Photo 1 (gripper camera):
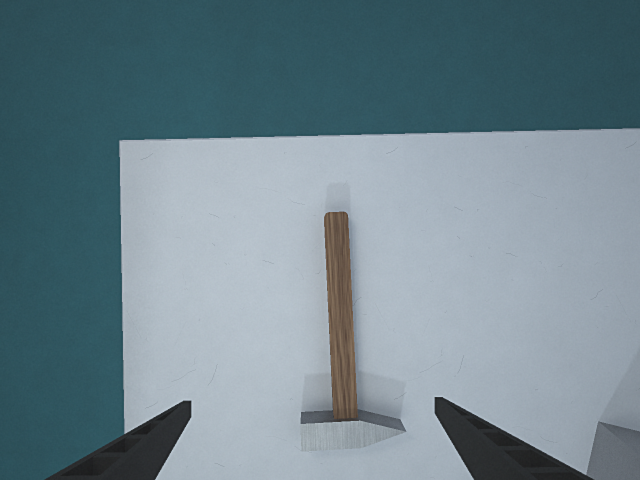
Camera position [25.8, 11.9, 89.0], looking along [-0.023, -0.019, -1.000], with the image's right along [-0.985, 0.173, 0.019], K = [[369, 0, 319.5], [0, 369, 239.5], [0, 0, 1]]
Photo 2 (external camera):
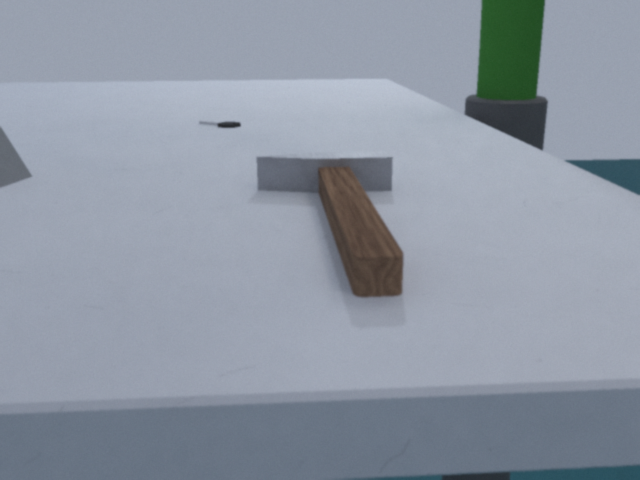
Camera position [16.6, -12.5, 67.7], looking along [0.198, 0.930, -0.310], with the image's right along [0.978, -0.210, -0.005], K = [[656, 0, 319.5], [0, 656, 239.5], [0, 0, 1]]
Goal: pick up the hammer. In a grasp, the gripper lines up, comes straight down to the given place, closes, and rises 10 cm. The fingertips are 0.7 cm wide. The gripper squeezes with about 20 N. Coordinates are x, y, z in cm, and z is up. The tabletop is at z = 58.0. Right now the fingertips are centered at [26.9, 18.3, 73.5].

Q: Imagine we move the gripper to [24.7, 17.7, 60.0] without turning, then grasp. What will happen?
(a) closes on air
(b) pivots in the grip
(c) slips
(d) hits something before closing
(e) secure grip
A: a

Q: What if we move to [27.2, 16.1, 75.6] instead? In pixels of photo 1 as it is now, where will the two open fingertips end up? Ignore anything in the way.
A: [154, 372] and [434, 368]

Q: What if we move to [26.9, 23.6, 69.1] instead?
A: [234, 471] and [424, 468]

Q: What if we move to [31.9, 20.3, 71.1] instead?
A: [110, 446] and [322, 443]

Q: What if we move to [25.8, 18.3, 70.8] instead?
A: [232, 380] and [438, 377]

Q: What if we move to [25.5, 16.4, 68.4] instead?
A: [241, 329] and [423, 327]

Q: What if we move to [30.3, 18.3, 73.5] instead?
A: [110, 423] and [355, 419]

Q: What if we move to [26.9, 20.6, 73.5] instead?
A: [200, 462] and [443, 457]
